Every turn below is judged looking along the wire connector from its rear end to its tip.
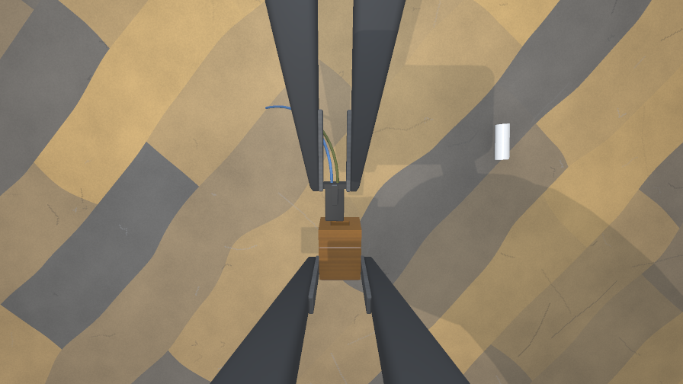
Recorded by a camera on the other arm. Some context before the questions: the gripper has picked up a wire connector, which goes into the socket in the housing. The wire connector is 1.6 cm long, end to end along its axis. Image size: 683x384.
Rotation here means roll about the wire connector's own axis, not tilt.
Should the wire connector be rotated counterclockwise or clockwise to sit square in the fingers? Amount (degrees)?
0 degrees

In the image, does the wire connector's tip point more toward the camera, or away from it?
Away
